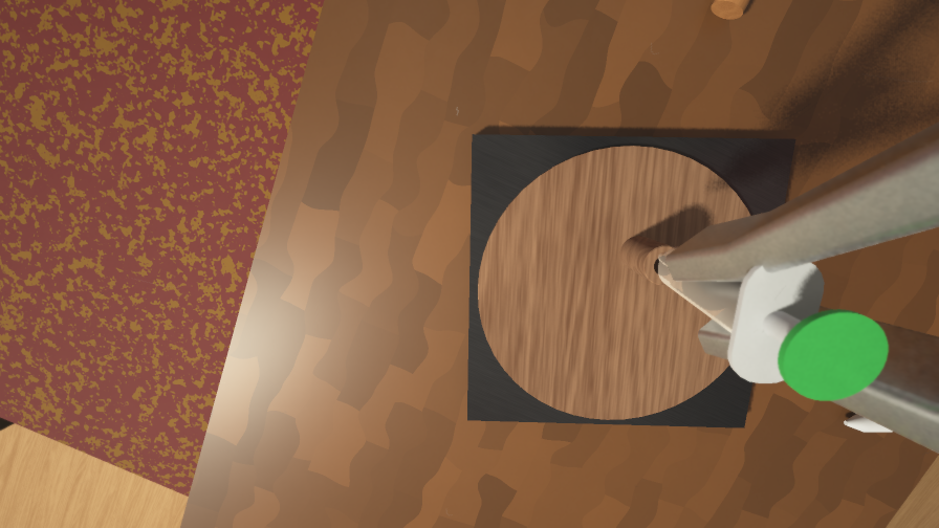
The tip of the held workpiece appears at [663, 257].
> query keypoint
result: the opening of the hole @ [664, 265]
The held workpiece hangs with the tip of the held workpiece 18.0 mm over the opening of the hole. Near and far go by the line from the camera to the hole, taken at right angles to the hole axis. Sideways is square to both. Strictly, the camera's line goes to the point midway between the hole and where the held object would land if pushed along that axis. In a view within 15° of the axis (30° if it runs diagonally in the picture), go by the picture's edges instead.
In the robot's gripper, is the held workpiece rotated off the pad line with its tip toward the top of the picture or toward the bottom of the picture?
Up

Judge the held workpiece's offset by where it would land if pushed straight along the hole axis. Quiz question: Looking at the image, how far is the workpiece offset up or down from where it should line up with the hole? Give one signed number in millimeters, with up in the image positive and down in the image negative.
+2.8 mm

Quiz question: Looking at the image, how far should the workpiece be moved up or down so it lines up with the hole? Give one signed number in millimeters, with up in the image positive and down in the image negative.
-2.8 mm

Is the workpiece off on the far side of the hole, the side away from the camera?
No

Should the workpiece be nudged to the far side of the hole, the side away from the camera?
Yes

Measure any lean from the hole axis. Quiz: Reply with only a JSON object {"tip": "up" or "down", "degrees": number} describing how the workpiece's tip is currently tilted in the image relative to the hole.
{"tip": "up", "degrees": 3}

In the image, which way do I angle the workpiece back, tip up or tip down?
Tip down

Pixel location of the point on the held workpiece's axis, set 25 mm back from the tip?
[699, 277]

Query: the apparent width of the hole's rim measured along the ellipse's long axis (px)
22

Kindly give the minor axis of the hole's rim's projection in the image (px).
19

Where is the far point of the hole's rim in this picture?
[673, 269]

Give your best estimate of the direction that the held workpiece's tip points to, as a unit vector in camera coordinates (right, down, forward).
[0.06, -0.26, 0.96]

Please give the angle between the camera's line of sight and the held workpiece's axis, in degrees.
26

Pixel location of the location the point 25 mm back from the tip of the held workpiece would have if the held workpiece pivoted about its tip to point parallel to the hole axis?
[702, 273]

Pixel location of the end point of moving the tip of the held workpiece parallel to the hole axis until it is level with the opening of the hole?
[643, 248]
